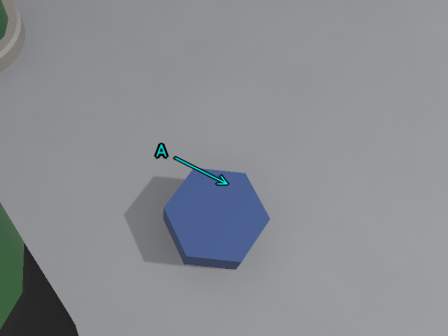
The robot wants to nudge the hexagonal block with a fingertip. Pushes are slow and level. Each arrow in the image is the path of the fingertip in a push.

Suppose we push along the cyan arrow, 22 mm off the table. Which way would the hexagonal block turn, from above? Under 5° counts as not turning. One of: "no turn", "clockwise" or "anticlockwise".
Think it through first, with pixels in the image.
The push goes from (175, 157) to (226, 183).
In the image, it goes mostly right.
The center of mass is at (214, 218).
The push's line passes above the center of mass.
Pushing right, above the center of mass, turns it clockwise.
Answer: clockwise
